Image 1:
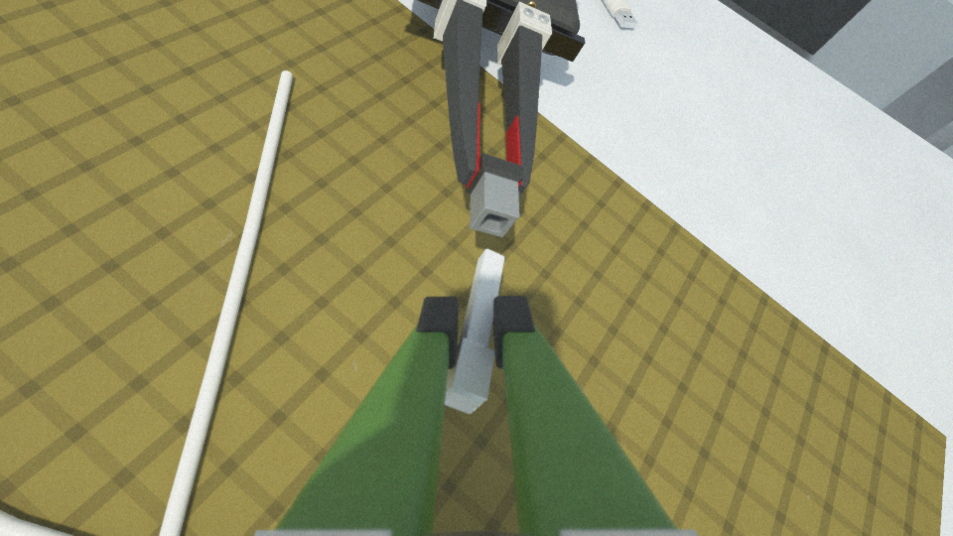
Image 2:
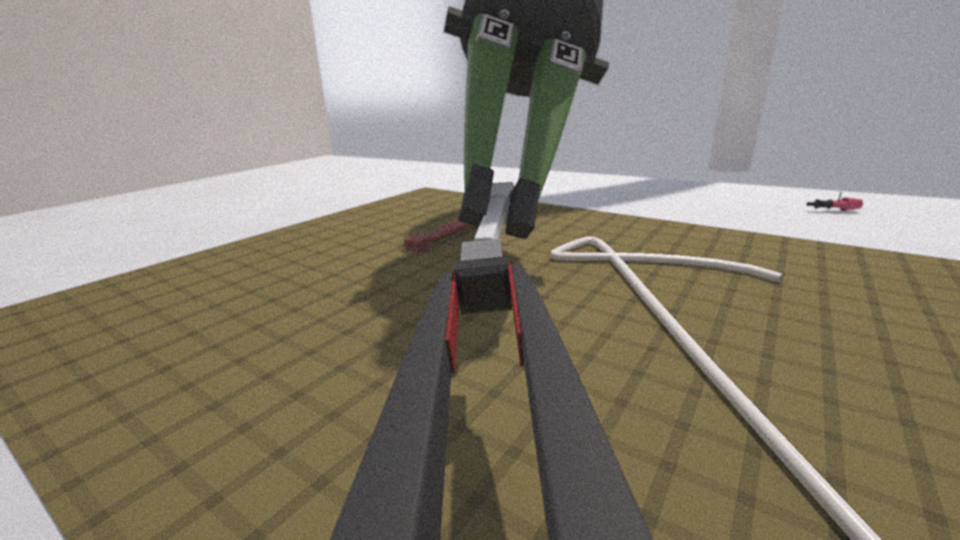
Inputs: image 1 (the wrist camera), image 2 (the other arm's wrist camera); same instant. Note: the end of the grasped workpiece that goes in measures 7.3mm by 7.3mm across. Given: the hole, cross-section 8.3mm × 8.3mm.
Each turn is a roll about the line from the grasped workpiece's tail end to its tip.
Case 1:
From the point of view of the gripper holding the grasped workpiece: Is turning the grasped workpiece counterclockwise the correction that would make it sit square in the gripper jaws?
Yes
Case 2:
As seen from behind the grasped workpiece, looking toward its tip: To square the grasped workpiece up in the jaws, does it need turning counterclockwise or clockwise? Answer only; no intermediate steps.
Counterclockwise
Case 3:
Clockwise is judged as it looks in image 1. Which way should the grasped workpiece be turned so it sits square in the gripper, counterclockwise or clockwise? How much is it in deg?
Counterclockwise, 25°
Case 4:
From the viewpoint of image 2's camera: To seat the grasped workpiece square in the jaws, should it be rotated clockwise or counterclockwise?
Clockwise
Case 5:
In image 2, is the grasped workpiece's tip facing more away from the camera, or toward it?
Toward
